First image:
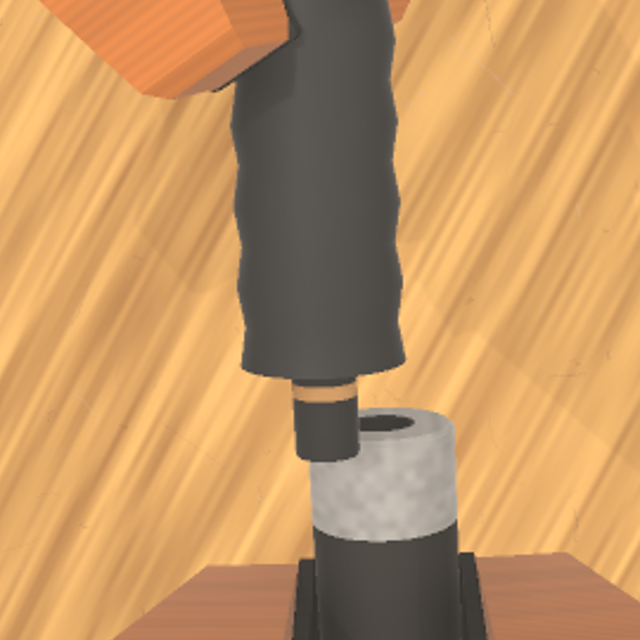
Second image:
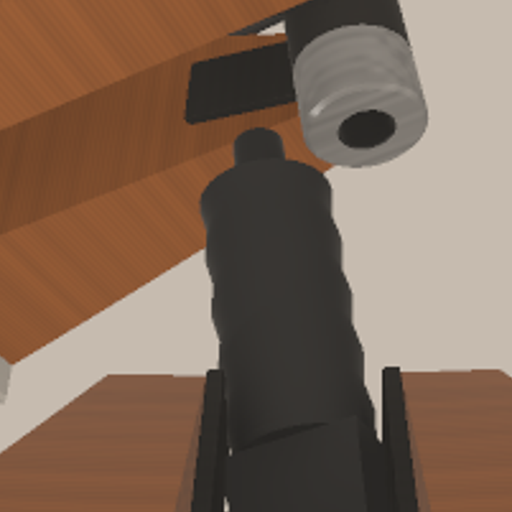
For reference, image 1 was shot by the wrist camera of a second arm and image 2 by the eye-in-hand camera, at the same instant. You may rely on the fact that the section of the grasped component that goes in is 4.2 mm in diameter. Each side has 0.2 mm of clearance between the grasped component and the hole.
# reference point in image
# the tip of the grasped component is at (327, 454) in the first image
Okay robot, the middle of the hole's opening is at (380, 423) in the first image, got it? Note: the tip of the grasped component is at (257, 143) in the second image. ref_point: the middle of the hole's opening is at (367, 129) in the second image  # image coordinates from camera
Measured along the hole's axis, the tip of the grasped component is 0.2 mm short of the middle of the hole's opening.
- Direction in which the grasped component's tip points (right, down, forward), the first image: [0.03, 1.00, 0.03]
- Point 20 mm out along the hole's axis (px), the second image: (412, 331)
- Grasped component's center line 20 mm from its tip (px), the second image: (288, 349)
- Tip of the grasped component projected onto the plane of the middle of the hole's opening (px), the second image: (257, 142)
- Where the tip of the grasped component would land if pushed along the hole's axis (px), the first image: (328, 456)
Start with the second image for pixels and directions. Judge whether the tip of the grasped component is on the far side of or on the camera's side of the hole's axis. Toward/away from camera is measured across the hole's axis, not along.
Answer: Camera's side
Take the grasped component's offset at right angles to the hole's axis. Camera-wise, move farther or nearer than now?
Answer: Farther
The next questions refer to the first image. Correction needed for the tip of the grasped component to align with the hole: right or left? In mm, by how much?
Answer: 3.7 mm right
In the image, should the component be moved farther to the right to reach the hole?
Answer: Yes
